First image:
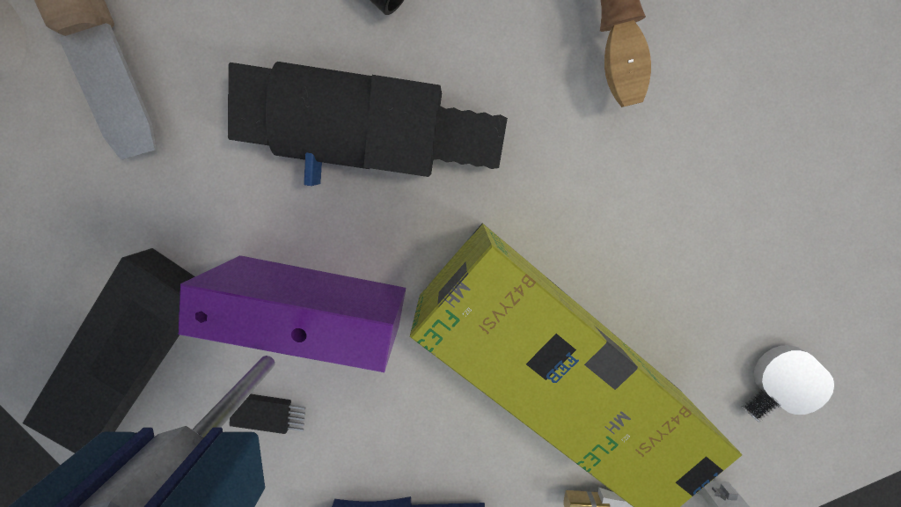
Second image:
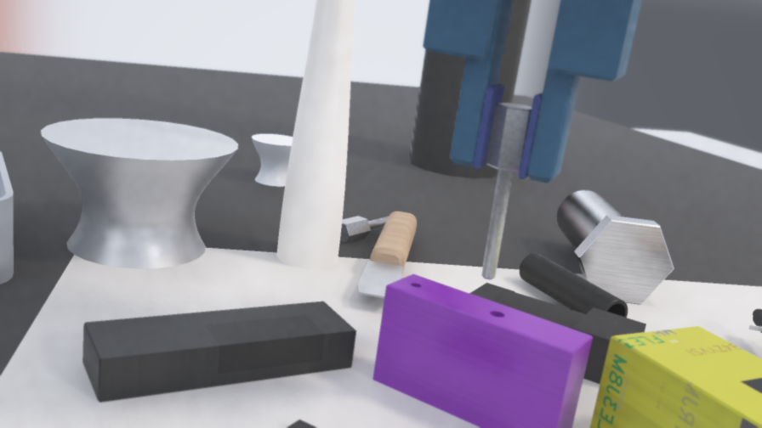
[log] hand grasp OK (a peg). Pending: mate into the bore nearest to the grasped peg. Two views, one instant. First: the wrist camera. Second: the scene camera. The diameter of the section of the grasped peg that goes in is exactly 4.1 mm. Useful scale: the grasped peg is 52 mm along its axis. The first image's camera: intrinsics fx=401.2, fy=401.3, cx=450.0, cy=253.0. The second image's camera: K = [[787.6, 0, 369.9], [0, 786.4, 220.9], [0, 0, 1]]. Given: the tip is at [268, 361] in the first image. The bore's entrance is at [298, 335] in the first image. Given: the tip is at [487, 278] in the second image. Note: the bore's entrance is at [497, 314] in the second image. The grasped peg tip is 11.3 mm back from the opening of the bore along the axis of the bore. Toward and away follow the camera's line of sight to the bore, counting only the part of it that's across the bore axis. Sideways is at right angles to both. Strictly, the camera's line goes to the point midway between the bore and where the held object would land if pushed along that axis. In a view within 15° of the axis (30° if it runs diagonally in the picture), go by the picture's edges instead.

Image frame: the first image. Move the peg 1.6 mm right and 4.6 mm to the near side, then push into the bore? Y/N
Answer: Yes. It's already straight, so go ahead.
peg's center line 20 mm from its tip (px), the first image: [227, 406]
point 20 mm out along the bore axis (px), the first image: [268, 370]
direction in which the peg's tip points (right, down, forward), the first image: [0.02, -0.24, 0.97]
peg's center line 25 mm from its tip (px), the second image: [501, 197]
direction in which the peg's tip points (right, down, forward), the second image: [-0.11, 0.95, 0.28]
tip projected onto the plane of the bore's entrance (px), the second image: [481, 312]
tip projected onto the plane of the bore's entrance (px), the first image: [285, 342]
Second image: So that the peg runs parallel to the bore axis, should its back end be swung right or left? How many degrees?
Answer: 1 degree right
